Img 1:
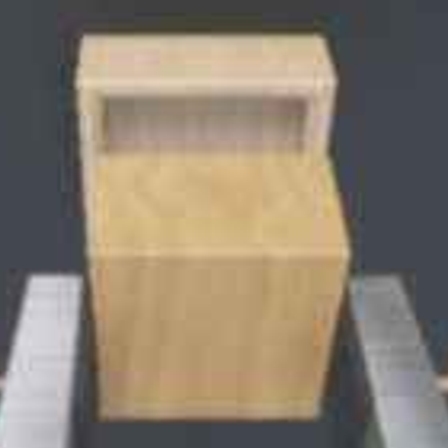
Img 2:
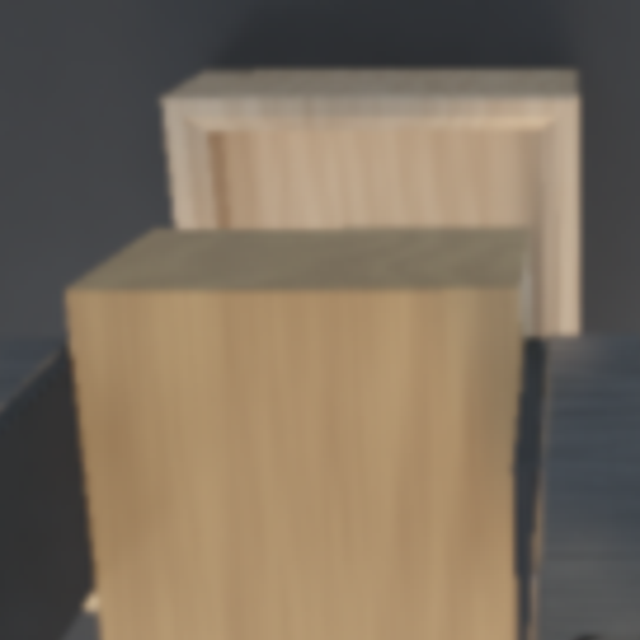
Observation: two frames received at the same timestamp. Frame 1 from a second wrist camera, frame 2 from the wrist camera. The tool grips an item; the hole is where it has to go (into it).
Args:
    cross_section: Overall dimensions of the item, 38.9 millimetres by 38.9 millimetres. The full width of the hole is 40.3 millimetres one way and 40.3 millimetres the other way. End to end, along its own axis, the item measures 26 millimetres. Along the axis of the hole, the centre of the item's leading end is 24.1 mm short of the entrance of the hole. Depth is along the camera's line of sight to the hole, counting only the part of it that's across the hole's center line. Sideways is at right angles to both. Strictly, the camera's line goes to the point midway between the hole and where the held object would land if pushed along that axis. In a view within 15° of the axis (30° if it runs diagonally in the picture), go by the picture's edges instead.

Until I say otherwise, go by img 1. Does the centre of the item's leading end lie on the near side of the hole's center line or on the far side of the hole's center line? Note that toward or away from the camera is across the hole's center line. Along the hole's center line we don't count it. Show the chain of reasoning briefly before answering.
Img 1: leading end at [208, 243], hole at [202, 191]
Img 2: leading end at [351, 402], hole at [380, 292]
Let g be the gap along the axis, d the offset away from img 1's camera, and s the offset to the right in img 1
s ≈ 0.5 mm
In img 1 it looks 9.5 mm out along the axis: 0.55 g + 0.83 d = 9.5
In img 2 it looks 12.2 mm out along the axis: 0.34 g - 0.82 d + 0.46 s = 12.2
Solving: g = 24.2 mm, d = -4.6 mm
=> Near side
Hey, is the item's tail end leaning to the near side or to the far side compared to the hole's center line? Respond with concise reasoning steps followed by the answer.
Leading end at [208, 243]
20 mm back along its center line: [212, 319]
If it were straight, that would be at [212, 314]
The difference has a component of 5.5 px to the far side
At about 4.45 px/mm, that's 5.5 / 4.45 = 1.2 mm
Its tail end leans asin(1.2 / 20) = 3° that way, so its leading end points to the near side
=> Far side
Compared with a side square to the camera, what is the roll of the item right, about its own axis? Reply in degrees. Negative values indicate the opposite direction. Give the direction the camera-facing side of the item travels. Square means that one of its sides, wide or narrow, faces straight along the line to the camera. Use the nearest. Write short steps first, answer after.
Across its leading end, its midline runs from [102, 243] to [313, 243]
Square to the camera, that would run from [103, 249] to [314, 236]
So it's rolled about 5° right
=> 5
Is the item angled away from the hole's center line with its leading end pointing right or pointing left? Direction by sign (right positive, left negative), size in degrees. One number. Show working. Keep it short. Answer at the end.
Leading end at [208, 243]
20 mm back along its center line: [212, 319]
If it were straight, that would be at [212, 314]
The difference has a component of 0.5 px left
At about 5.94 px/mm, that's 0.5 / 5.94 = 0.1 mm
Its tail end leans asin(0.1 / 20) = 0° that way
=> 0
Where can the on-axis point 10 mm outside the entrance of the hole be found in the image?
[204, 219]
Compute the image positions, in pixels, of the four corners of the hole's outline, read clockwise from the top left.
[101, 103], [310, 103], [290, 268], [109, 268]
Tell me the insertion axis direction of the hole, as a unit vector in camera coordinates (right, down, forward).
[0.00, -0.67, 0.74]
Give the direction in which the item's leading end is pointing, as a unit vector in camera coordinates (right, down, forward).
[0.00, -0.71, 0.70]
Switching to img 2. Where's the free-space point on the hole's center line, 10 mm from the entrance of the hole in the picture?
[369, 319]
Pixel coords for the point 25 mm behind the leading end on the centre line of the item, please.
[307, 495]
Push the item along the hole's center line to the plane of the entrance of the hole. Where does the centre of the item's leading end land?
[381, 327]
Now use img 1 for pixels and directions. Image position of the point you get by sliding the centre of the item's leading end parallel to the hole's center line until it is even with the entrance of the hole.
[203, 172]
